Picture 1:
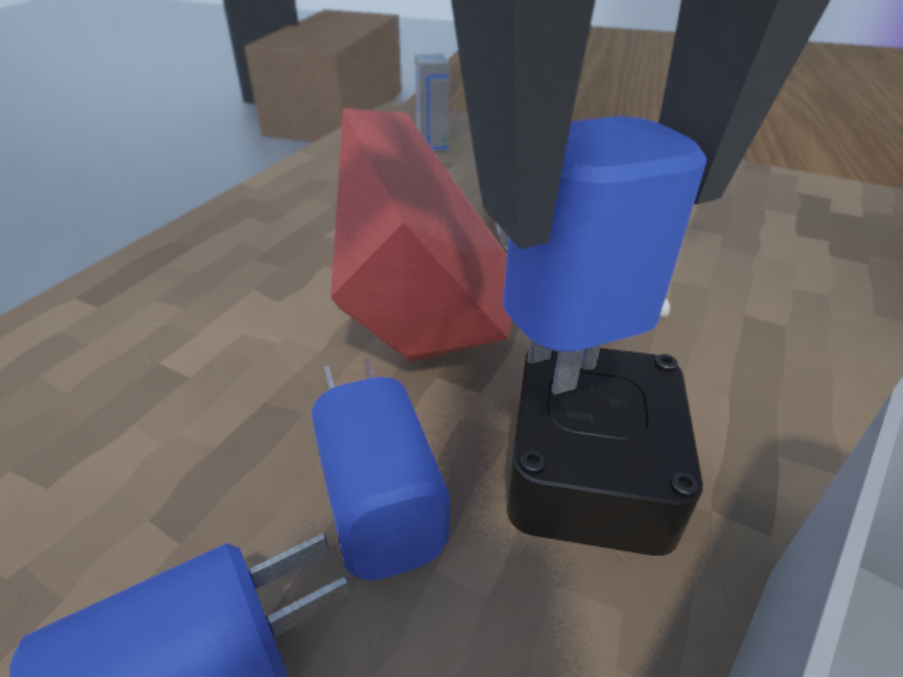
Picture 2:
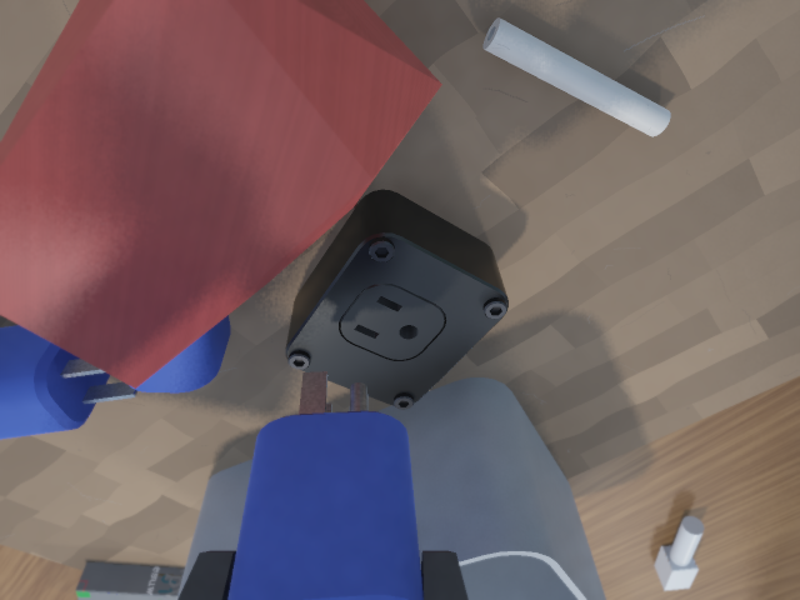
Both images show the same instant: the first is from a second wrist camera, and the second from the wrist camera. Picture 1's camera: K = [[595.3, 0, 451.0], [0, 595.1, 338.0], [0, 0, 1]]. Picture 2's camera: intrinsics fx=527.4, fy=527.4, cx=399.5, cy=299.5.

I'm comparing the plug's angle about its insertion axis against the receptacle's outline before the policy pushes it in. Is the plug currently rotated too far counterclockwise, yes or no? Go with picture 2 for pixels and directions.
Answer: Yes.
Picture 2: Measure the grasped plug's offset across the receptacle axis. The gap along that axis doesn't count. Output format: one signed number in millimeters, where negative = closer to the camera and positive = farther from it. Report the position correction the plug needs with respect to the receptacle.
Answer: -4
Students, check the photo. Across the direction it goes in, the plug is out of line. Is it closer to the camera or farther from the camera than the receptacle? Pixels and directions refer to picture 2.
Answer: Farther
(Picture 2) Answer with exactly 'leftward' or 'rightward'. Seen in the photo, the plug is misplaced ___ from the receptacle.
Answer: leftward
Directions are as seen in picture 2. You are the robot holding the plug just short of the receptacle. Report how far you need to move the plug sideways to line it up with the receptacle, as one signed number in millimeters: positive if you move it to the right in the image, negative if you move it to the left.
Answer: +16 mm
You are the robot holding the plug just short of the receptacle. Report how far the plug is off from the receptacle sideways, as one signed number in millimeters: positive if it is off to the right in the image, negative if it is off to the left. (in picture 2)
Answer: -16 mm
